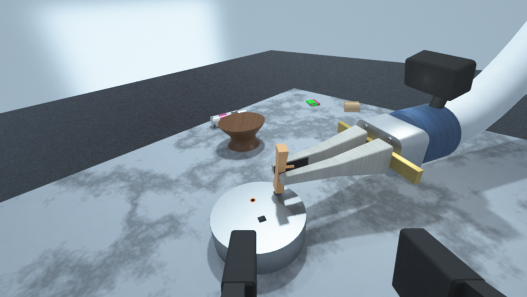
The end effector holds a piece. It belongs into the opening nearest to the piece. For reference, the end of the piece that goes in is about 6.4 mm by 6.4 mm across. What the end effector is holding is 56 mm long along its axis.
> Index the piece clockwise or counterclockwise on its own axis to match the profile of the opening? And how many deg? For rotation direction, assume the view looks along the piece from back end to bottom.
Hard to tell from this view: somewhere between 18° clockwise and 38° counterclockwise. I'd look again from closer, or from another side.
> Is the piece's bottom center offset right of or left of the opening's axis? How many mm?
right, 0.6 mm
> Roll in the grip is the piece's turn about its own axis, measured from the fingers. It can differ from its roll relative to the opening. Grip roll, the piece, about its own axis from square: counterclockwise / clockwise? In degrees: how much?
Can't tell exactly from this view: probably between 38° clockwise and 18° counterclockwise. A closer look or another angle would help.
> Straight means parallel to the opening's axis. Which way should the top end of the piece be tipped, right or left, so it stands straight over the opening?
It should be tipped left.
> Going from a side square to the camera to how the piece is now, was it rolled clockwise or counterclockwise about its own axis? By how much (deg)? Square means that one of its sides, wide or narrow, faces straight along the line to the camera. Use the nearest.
Unclear from this view: somewhere between 2° clockwise and 54° counterclockwise. I'd look again from closer, or from another side.
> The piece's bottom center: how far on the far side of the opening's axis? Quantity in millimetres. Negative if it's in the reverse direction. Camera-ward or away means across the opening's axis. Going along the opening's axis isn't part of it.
-1.2
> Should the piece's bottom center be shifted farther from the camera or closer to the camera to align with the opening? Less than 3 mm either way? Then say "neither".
neither
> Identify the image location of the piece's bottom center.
(278, 192)
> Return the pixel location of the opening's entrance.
(277, 192)
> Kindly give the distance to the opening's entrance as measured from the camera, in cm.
25.4 cm
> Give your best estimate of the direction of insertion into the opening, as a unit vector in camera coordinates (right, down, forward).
[0.07, 0.85, 0.51]
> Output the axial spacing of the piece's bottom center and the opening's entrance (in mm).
1.1 mm
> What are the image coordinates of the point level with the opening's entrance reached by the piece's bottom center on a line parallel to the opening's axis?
(278, 193)
